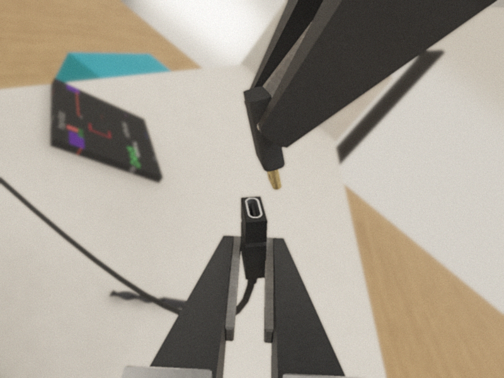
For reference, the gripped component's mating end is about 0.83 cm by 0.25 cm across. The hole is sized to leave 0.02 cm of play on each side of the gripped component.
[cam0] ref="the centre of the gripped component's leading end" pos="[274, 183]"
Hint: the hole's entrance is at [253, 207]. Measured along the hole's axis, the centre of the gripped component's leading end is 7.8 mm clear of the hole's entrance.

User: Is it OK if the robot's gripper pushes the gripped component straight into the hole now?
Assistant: No. Tilt the gripped component's rear end 13 degrees right and 4 degrees closer to the camera, pivoting on its tip. Roll it 2 degrees clockwise, as seen from its rear end. Shift the gripped component 5.7 mm left and 1.0 mm closer to the camera. Then slide it straight in.

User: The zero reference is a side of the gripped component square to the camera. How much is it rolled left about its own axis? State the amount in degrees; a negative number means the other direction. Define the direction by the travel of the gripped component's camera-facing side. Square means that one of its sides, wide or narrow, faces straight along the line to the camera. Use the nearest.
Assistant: -8

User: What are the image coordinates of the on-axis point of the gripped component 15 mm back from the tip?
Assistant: [264, 132]

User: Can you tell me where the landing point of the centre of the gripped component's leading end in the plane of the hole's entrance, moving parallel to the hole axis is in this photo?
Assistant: [273, 206]

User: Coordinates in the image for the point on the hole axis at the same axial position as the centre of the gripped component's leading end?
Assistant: [253, 184]

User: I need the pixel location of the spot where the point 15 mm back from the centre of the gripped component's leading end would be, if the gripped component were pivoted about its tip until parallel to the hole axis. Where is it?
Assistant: [277, 133]
